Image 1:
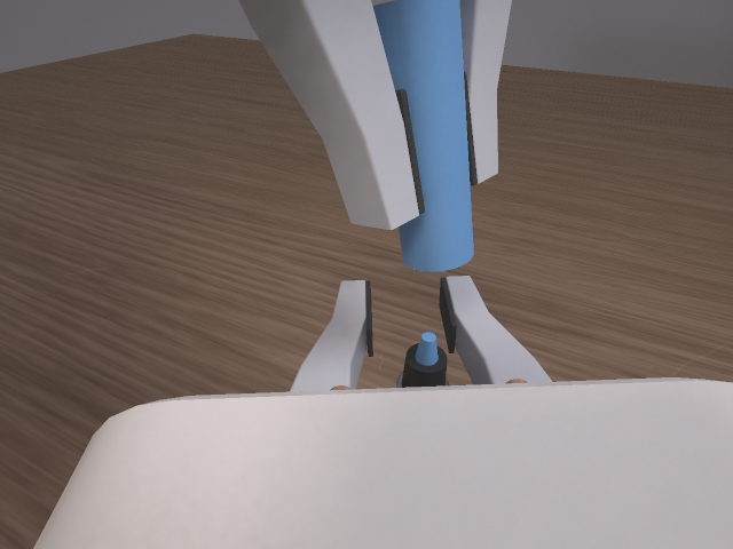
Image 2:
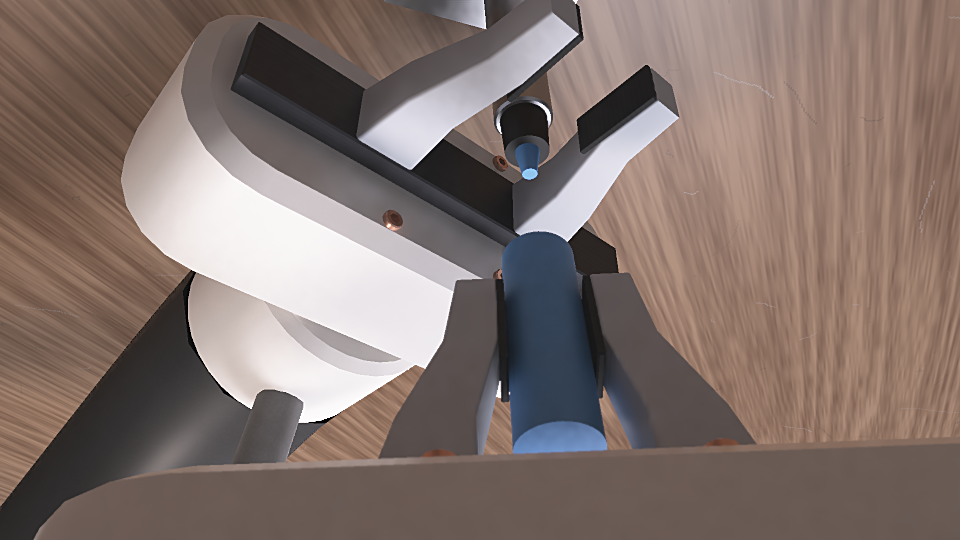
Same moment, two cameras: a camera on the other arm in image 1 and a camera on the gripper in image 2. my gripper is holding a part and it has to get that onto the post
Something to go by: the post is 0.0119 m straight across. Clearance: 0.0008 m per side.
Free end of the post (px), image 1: [428, 337]
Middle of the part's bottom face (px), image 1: [437, 256]
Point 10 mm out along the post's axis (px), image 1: [432, 306]
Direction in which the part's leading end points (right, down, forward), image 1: [0.16, 0.87, 0.46]
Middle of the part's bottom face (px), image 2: [537, 258]
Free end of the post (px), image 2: [529, 174]
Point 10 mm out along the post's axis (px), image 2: [533, 206]
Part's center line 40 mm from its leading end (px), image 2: [554, 408]
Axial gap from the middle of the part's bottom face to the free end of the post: 25 mm
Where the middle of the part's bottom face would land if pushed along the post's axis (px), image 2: [527, 174]
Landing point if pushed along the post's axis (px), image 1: [428, 338]
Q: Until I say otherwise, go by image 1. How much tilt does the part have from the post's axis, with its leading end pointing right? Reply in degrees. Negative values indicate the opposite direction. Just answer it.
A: +10.9
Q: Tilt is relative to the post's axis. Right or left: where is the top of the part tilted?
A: left
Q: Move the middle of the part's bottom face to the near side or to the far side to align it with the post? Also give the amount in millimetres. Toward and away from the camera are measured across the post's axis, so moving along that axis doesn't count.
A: 0 mm
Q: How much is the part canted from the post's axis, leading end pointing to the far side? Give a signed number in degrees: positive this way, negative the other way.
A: -6.6
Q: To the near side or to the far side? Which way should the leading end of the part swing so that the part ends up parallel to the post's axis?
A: Far side
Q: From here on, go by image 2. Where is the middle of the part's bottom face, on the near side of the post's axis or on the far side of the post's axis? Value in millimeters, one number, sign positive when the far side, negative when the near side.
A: 0
